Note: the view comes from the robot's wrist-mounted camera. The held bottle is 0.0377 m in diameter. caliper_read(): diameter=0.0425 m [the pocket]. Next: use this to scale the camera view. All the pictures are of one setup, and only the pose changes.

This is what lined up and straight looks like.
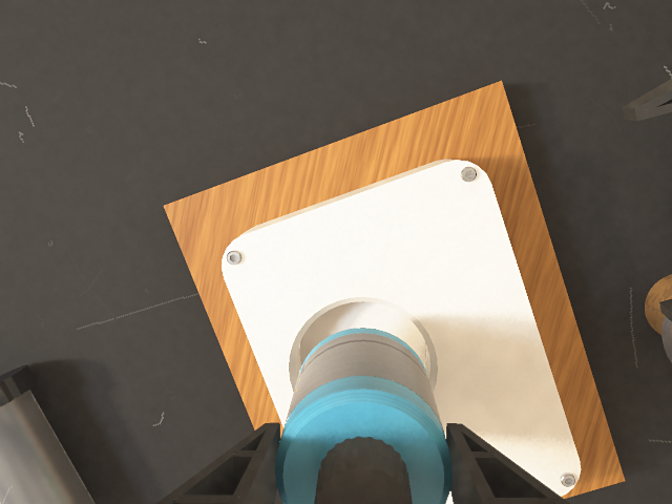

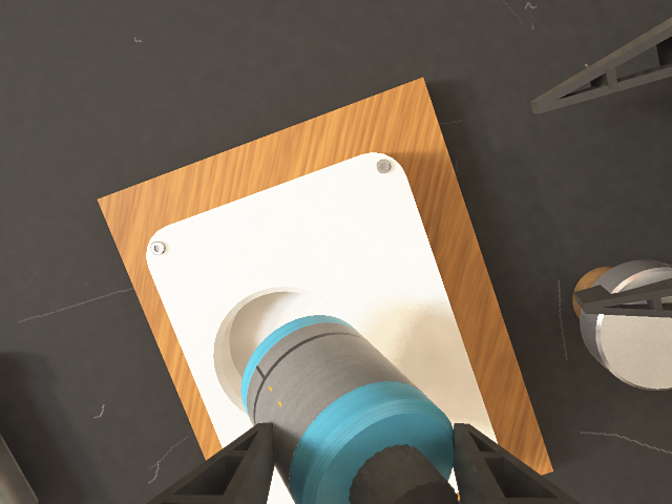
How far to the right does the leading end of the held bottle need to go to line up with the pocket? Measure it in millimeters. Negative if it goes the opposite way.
-6.8

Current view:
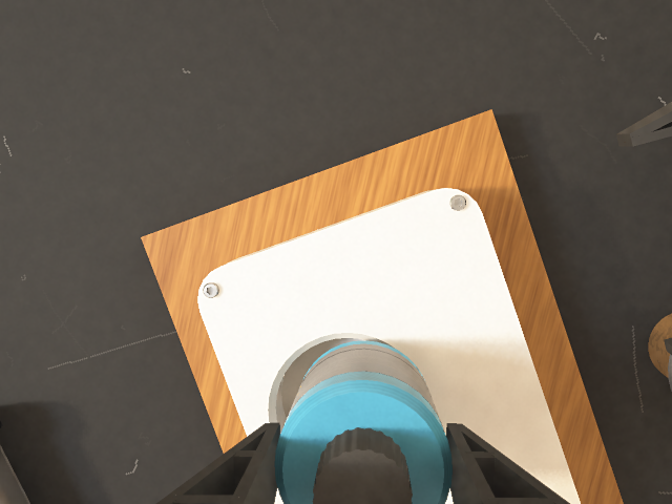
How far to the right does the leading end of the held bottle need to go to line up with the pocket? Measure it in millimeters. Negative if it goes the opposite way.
-4.6

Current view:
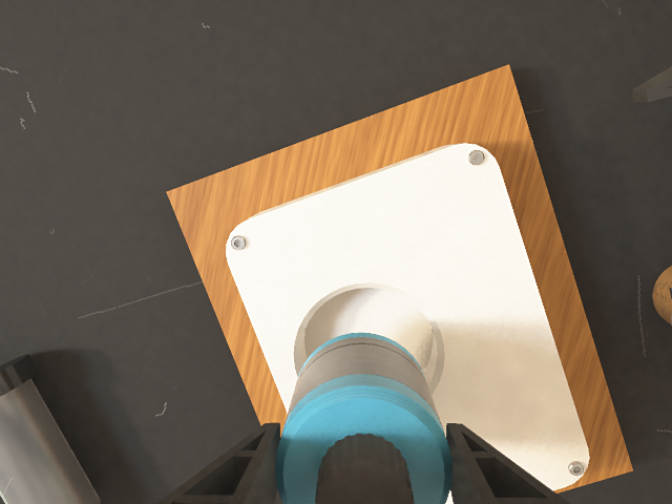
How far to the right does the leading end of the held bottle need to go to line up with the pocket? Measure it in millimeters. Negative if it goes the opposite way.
2.4

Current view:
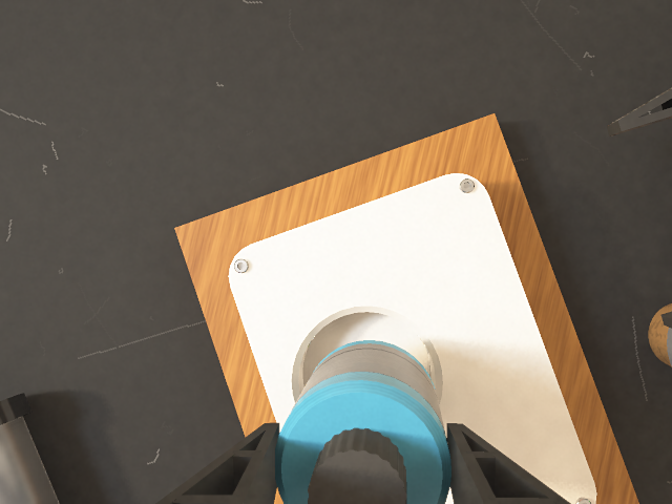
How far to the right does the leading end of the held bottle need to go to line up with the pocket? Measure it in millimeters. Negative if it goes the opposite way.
-1.1

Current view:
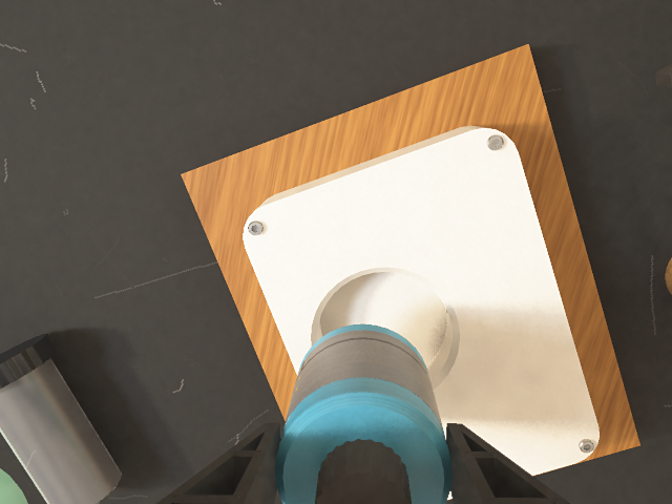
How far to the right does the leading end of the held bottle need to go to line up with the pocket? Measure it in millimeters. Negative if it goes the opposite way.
7.1

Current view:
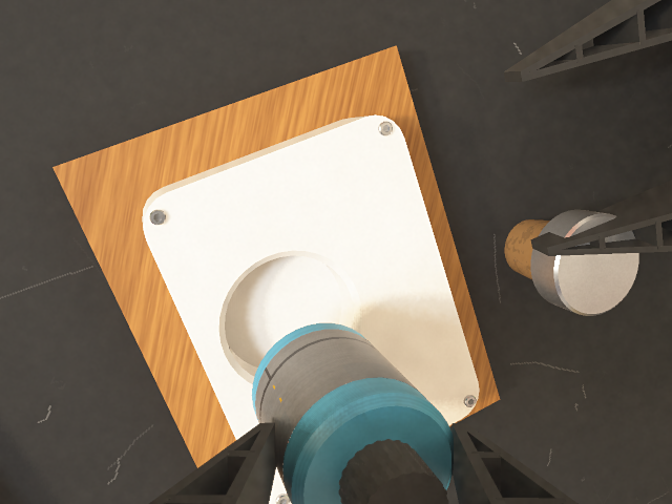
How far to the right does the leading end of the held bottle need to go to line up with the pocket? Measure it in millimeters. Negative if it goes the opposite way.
-0.6

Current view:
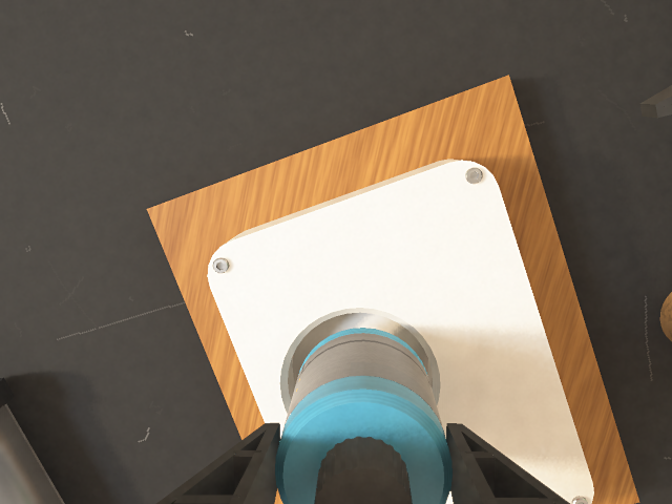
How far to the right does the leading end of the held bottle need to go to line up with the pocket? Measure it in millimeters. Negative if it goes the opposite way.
-0.9
